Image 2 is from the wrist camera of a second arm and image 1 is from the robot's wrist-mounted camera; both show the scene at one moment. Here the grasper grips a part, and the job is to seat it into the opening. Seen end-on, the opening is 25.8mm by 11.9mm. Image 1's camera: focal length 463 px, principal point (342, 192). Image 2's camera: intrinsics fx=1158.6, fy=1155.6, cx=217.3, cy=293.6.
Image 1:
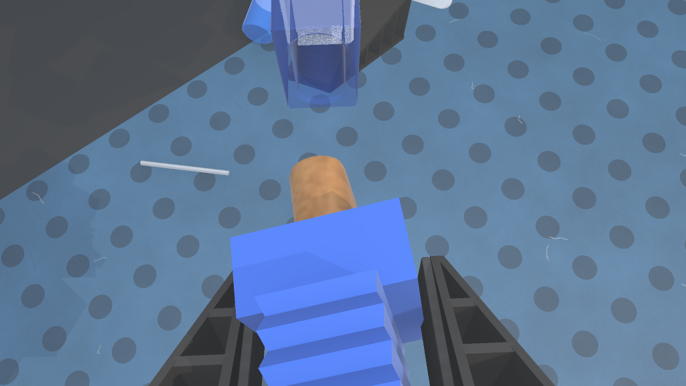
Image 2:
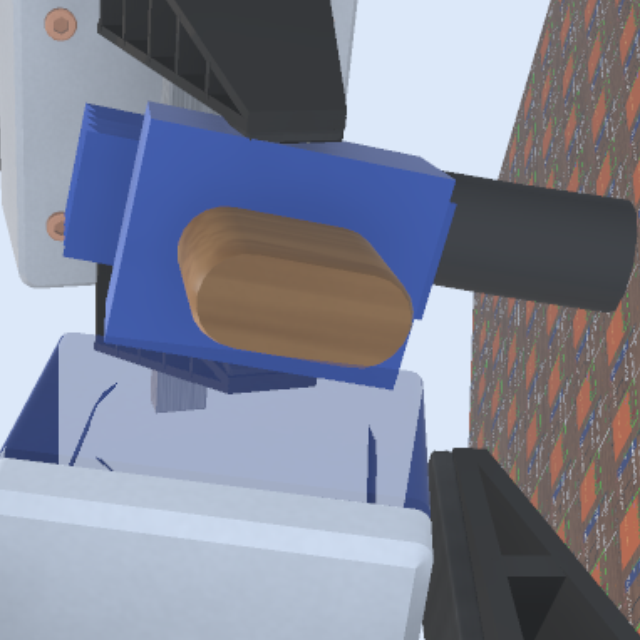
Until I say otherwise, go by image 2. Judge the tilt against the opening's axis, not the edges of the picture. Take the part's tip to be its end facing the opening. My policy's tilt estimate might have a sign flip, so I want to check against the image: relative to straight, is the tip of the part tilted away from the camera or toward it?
The tip is tilted toward the camera.

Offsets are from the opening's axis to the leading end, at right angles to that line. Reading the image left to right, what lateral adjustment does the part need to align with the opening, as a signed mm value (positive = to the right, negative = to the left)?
-4.9 mm

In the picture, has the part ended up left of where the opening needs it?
No

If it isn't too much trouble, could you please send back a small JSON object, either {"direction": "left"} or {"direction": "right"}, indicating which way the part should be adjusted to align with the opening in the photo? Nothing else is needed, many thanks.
{"direction": "left"}

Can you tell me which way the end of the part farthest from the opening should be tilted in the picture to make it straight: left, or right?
Right

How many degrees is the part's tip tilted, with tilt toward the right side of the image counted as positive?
13°
